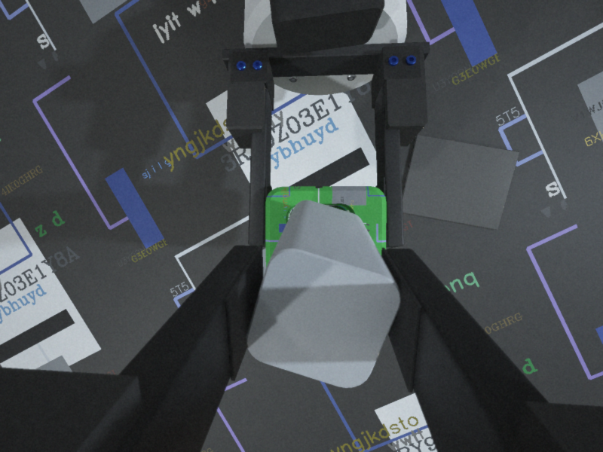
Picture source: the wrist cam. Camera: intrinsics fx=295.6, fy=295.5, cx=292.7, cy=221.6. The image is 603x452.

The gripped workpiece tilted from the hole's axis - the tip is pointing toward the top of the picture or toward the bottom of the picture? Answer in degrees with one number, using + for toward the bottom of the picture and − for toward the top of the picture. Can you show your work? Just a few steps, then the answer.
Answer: Tip at (321, 240)
50 mm back along its center line: (320, 299)
If it were straight, that would be at (327, 256)
The difference has a component of 43.4 px toward the bottom of the picture
At about 3.96 px/mm, that's 43.4 / 3.96 = 11.0 mm
Its tail end leans asin(11.0 / 50) = 13° that way, so its tip points toward the top of the picture
So: -13

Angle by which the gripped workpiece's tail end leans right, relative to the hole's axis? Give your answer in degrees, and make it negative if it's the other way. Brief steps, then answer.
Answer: Tip at (321, 240)
50 mm back along its center line: (320, 299)
If it were straight, that would be at (327, 256)
The difference has a component of 7.1 px left
At about 4.0 px/mm, that's 7.1 / 4.0 = 1.8 mm
Its tail end leans asin(1.8 / 50) = 2° that way, so its tip points right
So: -2

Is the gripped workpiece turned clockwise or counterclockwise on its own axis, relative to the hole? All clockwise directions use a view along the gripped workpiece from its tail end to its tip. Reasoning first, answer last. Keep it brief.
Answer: Across its tip, its midline runs from (287, 229) to (355, 250)
Matched to the hole, that would run from (285, 239) to (357, 240)
So it's rolled about 17° clockwise
So: Clockwise

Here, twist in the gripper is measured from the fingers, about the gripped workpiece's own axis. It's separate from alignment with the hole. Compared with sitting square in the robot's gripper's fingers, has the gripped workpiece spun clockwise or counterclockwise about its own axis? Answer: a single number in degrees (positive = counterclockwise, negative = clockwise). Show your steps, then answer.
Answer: Across its tip, its midline runs from (287, 229) to (355, 250)
Square in the fingers, that would run from (285, 239) to (357, 240)
So it's rolled about 17° clockwise
So: -17

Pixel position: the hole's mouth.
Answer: (320, 238)

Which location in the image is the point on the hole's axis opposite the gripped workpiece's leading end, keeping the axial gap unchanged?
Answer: (321, 240)

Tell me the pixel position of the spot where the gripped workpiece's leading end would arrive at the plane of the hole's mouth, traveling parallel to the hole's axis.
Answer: (320, 238)
